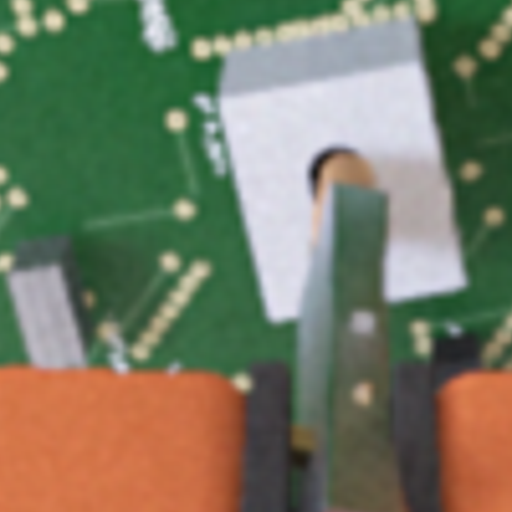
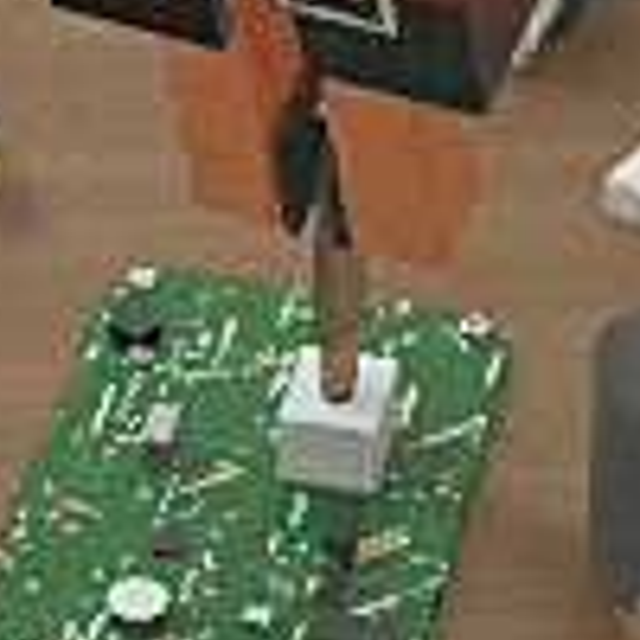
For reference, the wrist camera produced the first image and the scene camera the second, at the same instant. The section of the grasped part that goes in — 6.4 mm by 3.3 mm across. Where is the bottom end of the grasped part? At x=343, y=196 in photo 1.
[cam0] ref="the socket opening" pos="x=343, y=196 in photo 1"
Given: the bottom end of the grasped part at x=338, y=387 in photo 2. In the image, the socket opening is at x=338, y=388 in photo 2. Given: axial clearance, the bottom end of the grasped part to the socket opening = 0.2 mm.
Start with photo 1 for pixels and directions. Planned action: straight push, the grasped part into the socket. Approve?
Not yet. Turn the grasped part 24° counterclockwise, as seen from its back end. Then slide it straight in.

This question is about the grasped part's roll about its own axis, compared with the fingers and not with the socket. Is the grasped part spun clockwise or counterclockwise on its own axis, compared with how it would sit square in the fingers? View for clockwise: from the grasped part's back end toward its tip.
Clockwise
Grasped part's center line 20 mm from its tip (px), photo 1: x=343, y=342
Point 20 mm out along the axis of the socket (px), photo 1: x=343, y=341
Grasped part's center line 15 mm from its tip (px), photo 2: x=340, y=291
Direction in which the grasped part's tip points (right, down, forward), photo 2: [0.04, 0.92, 0.40]
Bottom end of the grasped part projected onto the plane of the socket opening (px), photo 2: x=338, y=388
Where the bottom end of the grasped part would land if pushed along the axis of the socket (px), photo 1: x=343, y=195
